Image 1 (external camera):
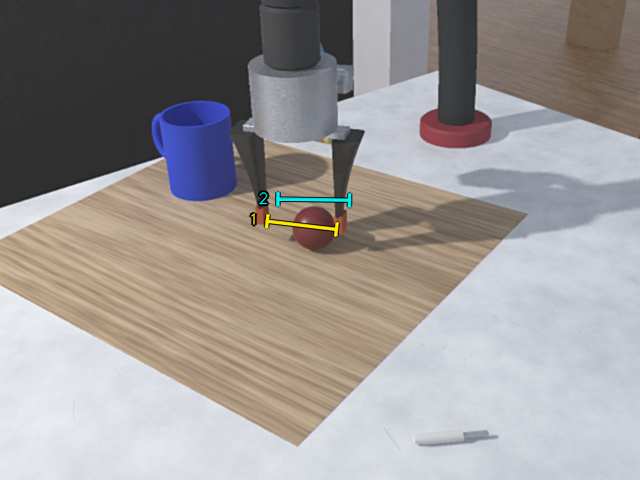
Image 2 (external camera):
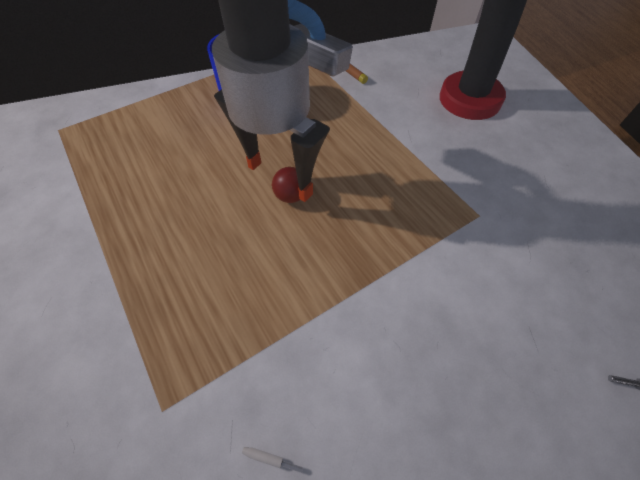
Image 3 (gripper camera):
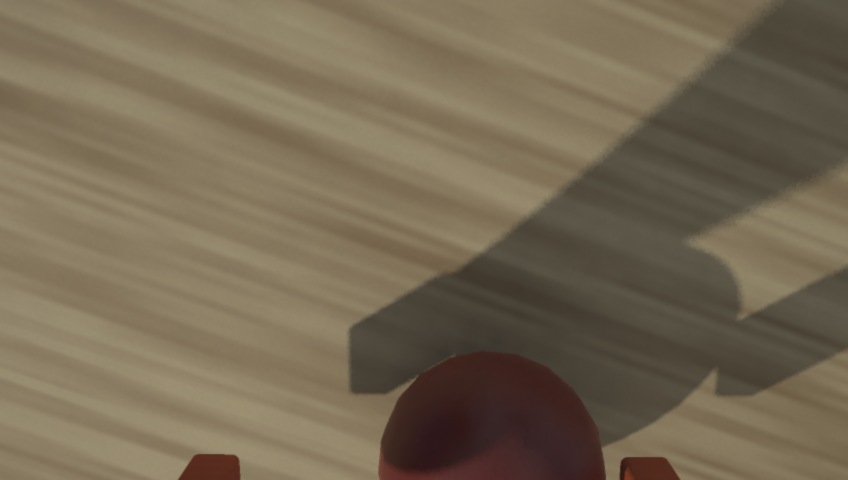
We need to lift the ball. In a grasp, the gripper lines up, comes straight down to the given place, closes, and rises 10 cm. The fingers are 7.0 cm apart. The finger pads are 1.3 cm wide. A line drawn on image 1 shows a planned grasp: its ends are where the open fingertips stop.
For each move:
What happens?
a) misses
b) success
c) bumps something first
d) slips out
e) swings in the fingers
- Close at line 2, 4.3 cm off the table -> a
